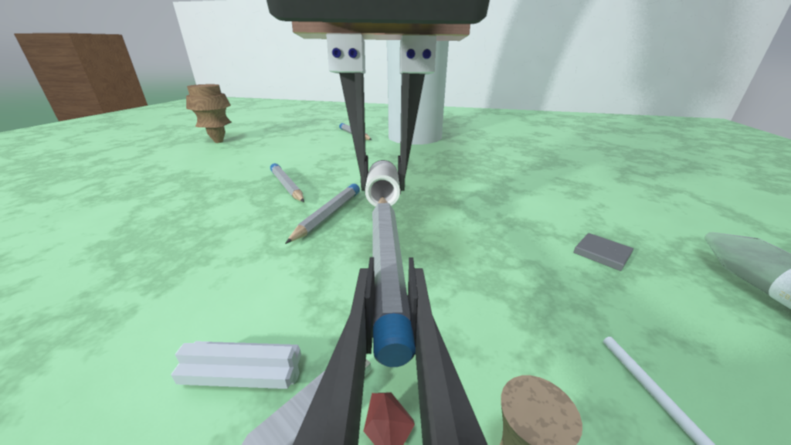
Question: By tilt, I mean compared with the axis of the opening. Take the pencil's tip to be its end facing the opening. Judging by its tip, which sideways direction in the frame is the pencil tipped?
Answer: Left
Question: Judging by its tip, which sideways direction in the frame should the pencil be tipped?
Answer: Right
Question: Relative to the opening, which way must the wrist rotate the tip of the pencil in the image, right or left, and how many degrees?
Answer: Right, 3 degrees
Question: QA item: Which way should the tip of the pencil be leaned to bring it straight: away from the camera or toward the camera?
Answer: The tip should be leaned 2° away from the camera.
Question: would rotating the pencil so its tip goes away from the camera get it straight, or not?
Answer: yes
